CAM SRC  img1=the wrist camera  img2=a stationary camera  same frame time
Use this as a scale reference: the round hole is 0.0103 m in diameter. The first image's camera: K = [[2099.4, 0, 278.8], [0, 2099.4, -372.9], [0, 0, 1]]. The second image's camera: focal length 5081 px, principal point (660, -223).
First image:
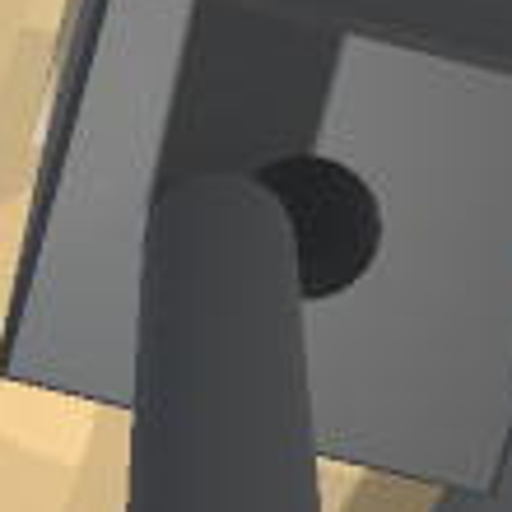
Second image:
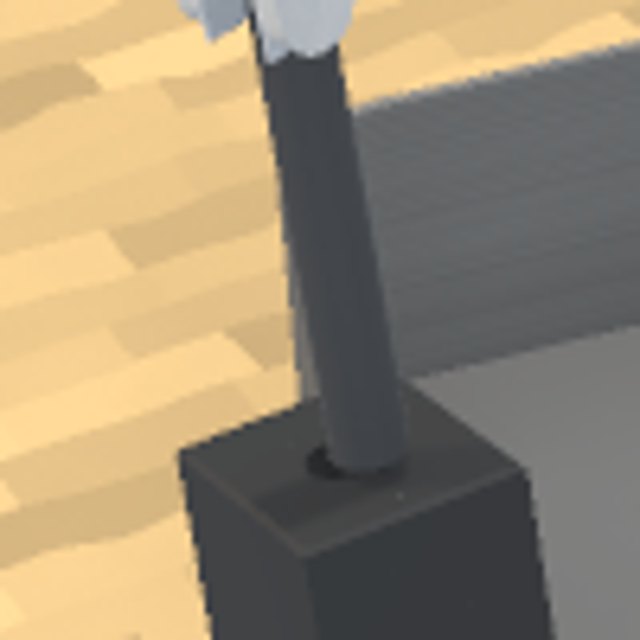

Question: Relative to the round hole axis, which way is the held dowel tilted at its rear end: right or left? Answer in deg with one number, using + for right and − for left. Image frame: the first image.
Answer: 1
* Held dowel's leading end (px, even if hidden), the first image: (218, 235)
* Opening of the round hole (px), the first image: (304, 228)
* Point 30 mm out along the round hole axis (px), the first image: (324, 478)
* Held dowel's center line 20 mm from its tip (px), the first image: (221, 392)
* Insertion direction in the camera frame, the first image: [-0.02, -0.16, 0.99]
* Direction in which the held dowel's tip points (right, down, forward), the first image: [-0.04, -0.16, 0.99]
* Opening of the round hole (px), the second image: (344, 458)
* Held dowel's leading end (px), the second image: (372, 459)
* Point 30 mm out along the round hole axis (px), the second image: (306, 239)
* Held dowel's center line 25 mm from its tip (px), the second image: (338, 274)
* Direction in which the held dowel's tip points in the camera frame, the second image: [0.14, 0.93, 0.34]
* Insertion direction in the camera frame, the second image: [0.13, 0.93, 0.35]
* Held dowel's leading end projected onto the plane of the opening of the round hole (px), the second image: (374, 470)
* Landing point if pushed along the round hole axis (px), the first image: (218, 225)
